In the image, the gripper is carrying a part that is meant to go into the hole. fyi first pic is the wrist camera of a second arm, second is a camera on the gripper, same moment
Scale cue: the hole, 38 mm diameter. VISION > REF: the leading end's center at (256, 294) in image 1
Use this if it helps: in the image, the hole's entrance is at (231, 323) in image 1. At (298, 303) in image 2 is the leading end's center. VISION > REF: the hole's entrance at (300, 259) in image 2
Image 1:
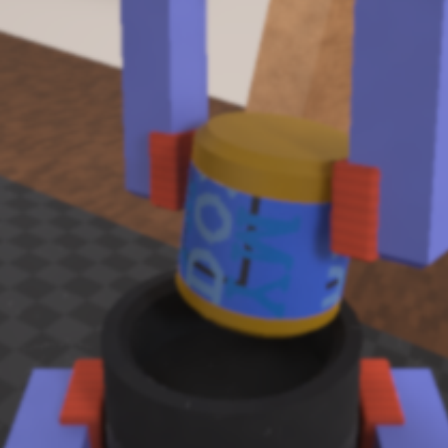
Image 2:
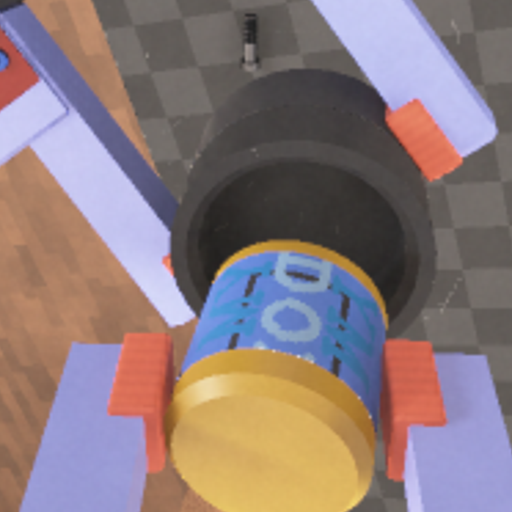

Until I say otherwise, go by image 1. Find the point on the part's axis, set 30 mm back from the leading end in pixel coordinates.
(280, 149)
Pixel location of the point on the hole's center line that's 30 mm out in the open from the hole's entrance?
(231, 172)
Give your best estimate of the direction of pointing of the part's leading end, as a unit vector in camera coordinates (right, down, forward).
[-0.14, 0.95, 0.28]
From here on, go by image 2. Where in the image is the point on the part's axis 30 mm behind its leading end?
(266, 446)
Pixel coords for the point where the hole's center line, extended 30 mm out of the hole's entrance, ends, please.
(290, 382)
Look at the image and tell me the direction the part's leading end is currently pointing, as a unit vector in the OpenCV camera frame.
[0.21, -0.43, 0.88]
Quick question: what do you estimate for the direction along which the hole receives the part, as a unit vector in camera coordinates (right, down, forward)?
[0.10, -0.36, 0.93]
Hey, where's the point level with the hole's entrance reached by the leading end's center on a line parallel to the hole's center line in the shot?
(299, 294)
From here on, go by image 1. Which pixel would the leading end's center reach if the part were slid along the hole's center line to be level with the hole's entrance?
(256, 305)
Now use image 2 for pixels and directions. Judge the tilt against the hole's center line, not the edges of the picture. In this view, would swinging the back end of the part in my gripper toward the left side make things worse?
Yes
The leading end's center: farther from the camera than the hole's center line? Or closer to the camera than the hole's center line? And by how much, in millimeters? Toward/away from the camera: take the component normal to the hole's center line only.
Farther, 7.7 mm
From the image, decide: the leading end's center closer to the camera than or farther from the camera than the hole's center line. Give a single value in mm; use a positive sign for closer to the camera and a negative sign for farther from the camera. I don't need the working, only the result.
-7.7
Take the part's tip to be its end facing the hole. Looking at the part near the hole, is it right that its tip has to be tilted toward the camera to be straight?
No
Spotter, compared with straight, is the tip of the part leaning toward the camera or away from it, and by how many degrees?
Toward the camera, 5°
